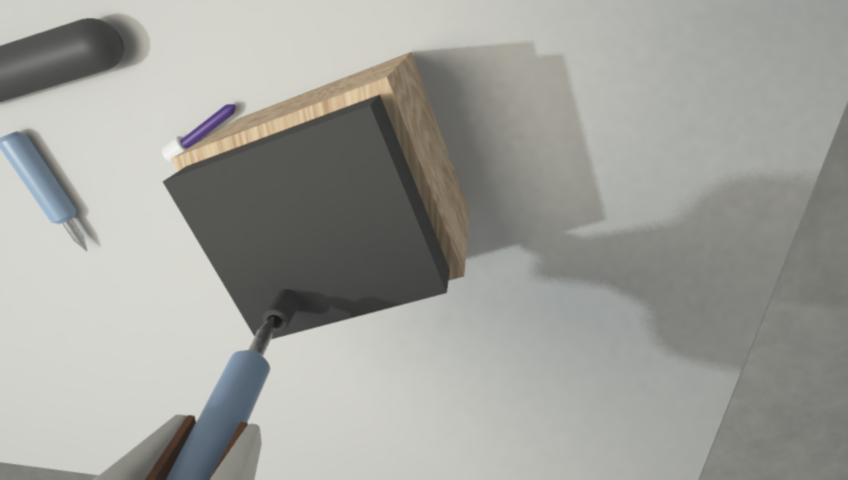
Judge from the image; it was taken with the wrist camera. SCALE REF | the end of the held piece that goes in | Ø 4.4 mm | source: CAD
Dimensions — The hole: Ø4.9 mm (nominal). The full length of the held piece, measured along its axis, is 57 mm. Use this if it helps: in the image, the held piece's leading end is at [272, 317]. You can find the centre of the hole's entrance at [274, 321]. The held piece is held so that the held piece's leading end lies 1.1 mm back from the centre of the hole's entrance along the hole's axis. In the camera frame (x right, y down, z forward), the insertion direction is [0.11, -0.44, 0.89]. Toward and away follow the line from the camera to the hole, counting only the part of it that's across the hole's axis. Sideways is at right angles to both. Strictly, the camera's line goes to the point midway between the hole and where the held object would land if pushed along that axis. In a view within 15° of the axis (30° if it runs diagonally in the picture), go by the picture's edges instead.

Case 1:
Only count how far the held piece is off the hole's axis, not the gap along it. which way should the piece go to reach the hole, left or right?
right

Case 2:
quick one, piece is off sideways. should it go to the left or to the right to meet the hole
to the right

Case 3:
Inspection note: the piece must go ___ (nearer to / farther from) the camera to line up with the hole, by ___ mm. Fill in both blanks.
Farther from, 2 mm

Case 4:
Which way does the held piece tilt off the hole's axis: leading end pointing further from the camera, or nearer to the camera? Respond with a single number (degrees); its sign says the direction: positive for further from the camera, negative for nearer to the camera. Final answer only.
-9

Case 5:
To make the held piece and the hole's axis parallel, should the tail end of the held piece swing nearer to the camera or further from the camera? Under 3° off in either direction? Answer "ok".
Nearer

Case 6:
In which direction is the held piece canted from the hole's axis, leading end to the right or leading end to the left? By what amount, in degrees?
Left, 5°

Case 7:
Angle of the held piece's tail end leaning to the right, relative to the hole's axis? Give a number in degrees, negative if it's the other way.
5

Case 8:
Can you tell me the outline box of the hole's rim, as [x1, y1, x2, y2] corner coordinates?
[266, 314, 283, 328]

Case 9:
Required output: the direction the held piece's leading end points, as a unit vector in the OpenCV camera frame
[0.12, -0.59, 0.80]

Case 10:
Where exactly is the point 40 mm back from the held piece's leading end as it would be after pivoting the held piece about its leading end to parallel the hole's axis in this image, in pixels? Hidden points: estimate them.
[210, 416]

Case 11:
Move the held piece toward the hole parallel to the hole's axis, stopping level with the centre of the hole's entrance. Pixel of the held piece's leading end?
[274, 315]
